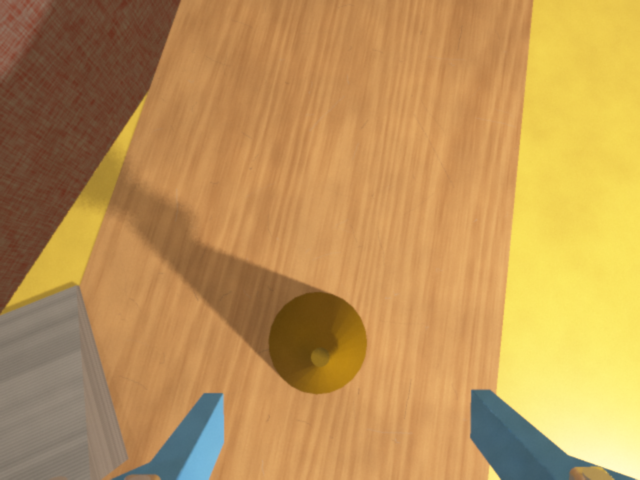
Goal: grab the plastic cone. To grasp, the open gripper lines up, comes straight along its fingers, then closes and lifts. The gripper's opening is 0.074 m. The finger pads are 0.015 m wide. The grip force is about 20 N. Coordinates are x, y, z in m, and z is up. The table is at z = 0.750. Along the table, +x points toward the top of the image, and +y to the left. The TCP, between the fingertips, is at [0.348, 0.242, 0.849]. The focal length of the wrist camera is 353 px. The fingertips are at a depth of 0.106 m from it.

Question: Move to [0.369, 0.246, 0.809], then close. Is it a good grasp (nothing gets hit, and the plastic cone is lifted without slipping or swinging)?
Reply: Yes

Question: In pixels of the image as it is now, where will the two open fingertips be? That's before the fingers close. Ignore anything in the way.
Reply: [241, 337] and [416, 335]

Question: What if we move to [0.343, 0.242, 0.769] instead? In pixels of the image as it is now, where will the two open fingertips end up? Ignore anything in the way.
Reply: [261, 385] and [404, 383]

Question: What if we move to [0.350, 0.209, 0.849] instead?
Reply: [335, 411] and [578, 407]

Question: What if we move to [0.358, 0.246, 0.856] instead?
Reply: [206, 387] and [464, 383]

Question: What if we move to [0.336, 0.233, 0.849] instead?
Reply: [255, 463] and [507, 459]
